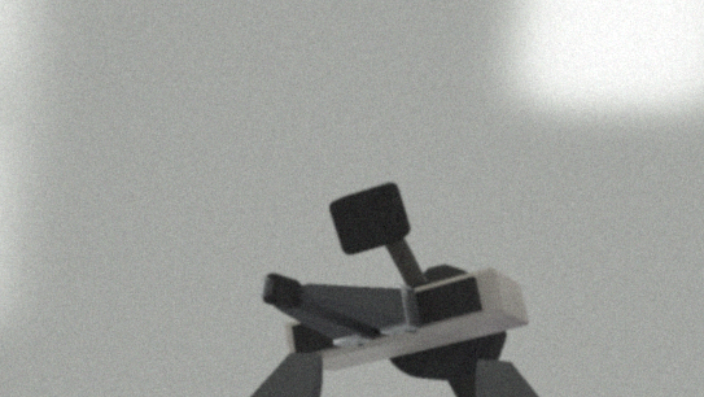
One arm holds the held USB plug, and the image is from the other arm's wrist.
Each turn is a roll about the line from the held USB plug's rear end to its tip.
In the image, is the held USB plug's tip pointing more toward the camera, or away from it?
toward

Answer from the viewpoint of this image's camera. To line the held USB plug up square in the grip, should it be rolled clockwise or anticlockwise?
anticlockwise

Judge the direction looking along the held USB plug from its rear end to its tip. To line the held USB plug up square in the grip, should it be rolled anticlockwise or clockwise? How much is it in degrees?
clockwise, 19°
